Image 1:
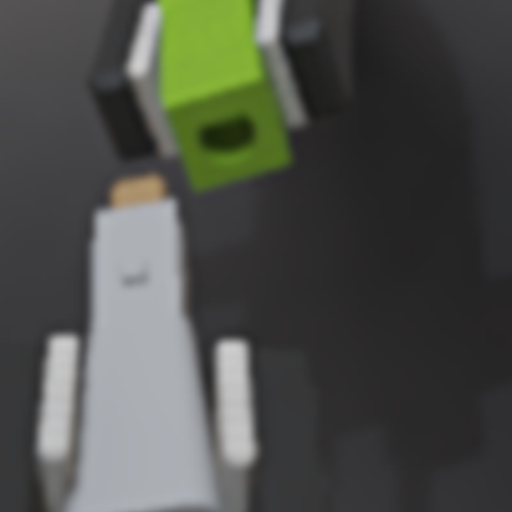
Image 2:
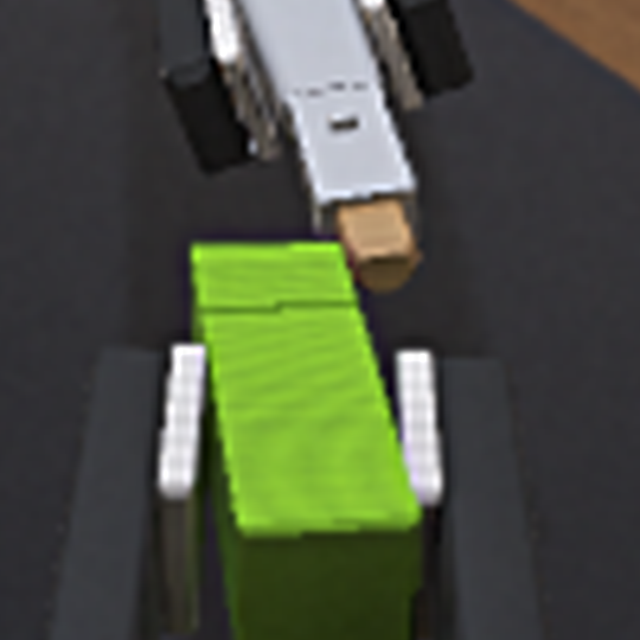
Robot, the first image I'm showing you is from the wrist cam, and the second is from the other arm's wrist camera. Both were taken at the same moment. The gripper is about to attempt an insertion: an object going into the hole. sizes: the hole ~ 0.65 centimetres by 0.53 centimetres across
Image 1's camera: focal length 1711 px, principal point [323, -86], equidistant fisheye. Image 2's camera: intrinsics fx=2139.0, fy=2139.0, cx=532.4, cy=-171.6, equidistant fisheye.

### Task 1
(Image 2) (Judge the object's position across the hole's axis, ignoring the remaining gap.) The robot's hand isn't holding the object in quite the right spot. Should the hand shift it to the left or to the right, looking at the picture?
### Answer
It should shift it to the left.

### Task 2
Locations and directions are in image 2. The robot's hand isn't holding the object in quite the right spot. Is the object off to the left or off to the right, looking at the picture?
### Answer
It's off to the right.

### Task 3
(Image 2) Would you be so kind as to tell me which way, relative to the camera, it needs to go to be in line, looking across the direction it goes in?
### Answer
Toward the camera

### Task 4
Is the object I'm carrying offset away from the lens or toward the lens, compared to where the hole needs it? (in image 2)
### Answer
It's offset away from the lens.

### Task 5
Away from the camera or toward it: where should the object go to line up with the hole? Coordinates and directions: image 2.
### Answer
Toward it
